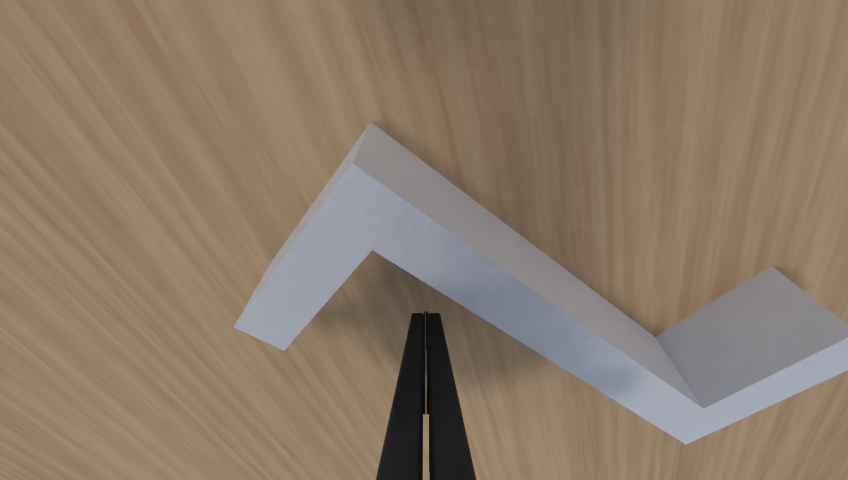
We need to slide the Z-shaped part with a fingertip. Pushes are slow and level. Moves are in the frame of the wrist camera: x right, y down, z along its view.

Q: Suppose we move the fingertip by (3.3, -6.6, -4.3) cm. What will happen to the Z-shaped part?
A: It slides, and turns clockwise by about 30° (seen from above).

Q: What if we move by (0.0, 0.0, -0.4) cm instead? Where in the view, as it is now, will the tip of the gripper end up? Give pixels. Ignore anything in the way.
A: (426, 326)

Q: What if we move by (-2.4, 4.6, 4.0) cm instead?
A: (375, 400)
